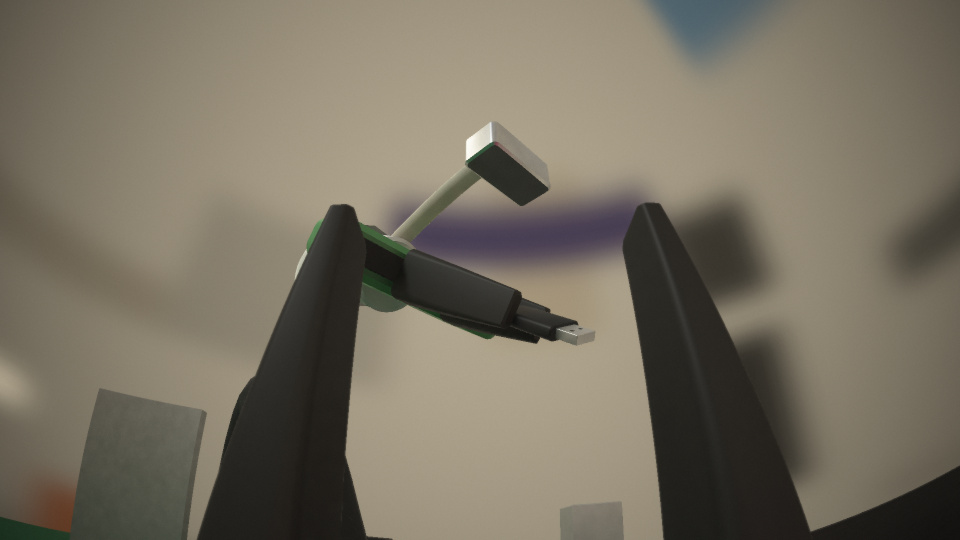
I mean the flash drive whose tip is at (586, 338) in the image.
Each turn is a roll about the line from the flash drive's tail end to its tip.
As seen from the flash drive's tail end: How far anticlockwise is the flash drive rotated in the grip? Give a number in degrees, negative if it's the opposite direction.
-27.6
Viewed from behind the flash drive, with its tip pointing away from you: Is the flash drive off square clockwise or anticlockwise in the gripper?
clockwise
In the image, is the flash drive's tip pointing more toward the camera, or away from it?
toward
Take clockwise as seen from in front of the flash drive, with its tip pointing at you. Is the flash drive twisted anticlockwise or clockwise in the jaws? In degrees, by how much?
anticlockwise, 27.6°
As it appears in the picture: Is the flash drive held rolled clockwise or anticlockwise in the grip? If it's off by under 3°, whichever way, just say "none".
anticlockwise
